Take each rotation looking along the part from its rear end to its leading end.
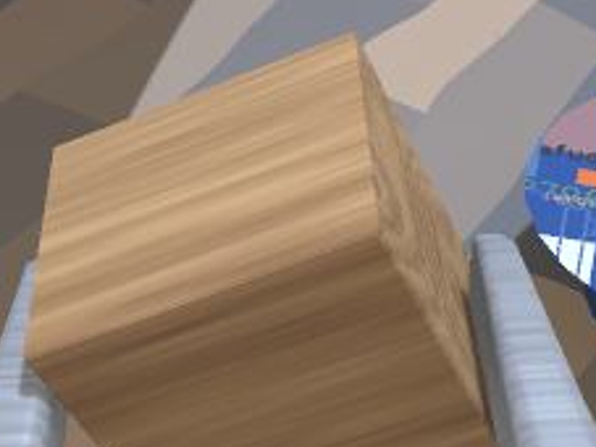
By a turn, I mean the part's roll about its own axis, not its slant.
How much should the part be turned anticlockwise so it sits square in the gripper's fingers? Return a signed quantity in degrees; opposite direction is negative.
-23.0
